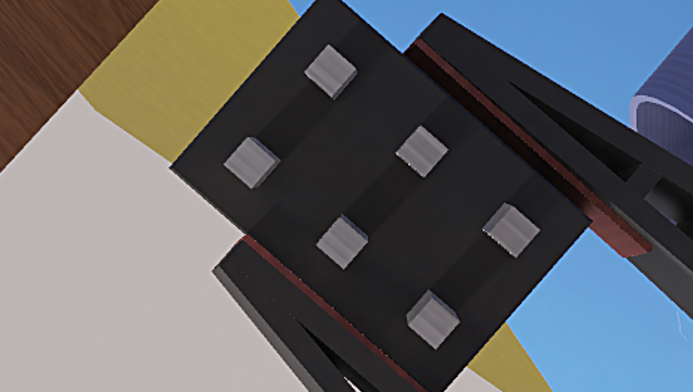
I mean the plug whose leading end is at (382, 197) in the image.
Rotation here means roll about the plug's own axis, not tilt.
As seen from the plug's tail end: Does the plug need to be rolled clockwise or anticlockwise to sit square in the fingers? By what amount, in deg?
0.1° clockwise
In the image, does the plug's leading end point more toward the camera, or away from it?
Toward
